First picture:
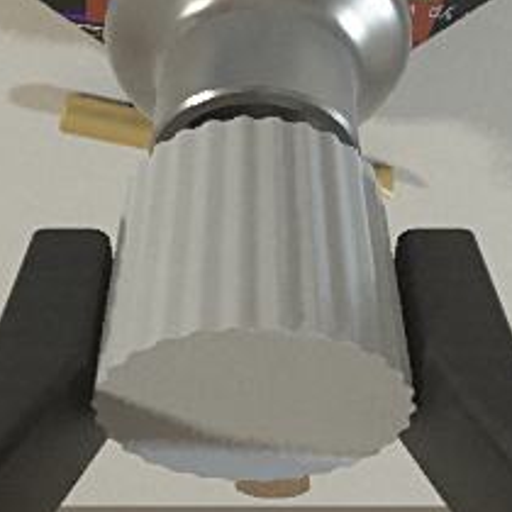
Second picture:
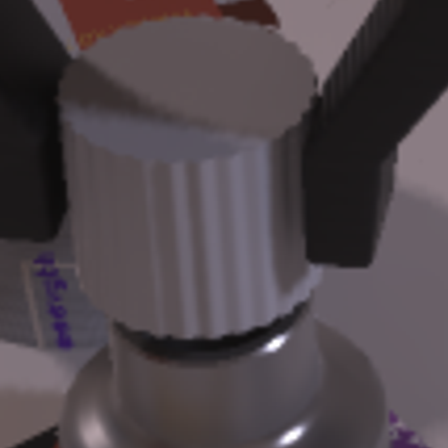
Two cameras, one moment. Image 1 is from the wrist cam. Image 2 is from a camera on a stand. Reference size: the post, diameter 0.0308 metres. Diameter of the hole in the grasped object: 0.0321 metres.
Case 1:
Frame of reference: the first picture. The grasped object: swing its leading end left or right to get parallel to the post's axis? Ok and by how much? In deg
right, 1°
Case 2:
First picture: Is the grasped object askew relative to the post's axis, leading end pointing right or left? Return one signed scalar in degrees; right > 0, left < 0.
-1
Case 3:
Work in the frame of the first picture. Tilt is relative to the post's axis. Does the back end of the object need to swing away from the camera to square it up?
Yes
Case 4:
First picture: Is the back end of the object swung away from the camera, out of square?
No
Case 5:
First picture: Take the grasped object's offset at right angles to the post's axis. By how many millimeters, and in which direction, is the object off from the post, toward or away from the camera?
1 mm away from the camera
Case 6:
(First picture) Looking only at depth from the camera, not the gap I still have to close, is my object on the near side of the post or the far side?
It's on the far side.
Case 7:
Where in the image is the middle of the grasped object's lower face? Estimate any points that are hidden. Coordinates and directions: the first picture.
(253, 211)
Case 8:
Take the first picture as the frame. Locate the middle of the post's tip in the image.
(254, 164)
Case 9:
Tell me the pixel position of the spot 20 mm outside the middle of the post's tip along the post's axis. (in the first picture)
(251, 282)
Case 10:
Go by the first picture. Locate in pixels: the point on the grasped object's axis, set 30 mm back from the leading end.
(253, 412)
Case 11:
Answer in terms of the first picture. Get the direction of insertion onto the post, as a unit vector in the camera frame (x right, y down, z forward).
[0.02, -0.75, 0.67]
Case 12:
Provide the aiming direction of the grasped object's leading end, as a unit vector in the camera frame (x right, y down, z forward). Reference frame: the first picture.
[0.00, -0.70, 0.71]
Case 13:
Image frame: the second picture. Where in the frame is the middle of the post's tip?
(207, 294)
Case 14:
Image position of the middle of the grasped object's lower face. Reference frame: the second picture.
(201, 261)
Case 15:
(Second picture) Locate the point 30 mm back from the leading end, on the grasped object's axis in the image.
(187, 88)
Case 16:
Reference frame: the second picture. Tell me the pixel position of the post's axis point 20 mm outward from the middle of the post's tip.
(194, 189)
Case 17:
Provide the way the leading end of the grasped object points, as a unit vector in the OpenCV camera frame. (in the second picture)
[0.02, 0.73, 0.68]
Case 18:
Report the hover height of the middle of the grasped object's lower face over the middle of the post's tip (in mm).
8 mm
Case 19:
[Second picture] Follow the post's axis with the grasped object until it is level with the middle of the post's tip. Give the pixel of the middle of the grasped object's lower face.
(205, 300)
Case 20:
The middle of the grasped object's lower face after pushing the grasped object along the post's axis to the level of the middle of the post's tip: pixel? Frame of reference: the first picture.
(254, 170)
